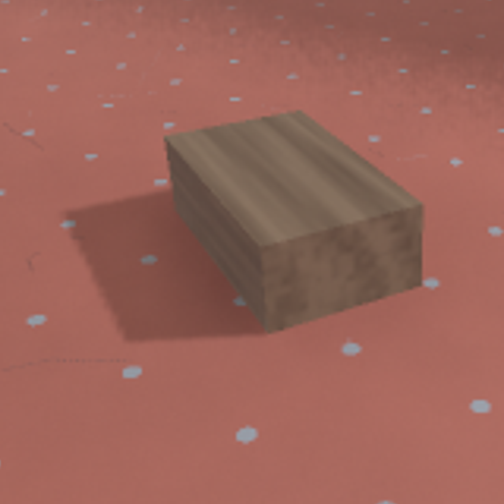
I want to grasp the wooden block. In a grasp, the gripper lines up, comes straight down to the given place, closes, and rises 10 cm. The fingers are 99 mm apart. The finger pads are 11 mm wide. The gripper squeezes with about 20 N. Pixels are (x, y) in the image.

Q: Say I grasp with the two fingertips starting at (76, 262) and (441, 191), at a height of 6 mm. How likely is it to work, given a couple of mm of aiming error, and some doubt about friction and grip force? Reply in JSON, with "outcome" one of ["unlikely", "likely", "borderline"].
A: {"outcome": "likely"}
